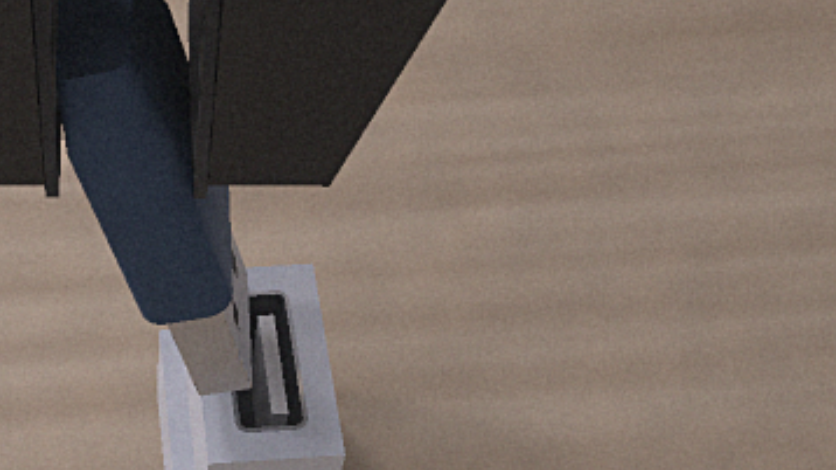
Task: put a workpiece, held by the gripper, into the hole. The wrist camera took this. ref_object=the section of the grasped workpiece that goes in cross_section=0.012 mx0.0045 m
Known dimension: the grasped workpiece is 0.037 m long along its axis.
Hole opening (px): (263, 359)
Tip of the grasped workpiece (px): (224, 333)
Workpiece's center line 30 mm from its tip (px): (121, 83)
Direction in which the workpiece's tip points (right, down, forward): [0.27, 0.63, 0.73]
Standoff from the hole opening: 3 mm
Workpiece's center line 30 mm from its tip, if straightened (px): (247, 102)
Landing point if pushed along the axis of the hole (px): (222, 351)
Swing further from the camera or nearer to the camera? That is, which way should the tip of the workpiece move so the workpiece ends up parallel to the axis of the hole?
Further
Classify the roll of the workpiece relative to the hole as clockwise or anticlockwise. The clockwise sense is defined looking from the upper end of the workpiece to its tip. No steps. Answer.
Clockwise
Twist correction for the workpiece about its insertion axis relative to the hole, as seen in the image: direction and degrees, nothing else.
counterclockwise 4°
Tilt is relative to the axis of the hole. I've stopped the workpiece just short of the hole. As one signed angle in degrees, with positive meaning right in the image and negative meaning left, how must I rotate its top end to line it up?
17°
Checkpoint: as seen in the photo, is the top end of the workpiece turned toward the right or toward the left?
left
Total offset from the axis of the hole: 3 mm
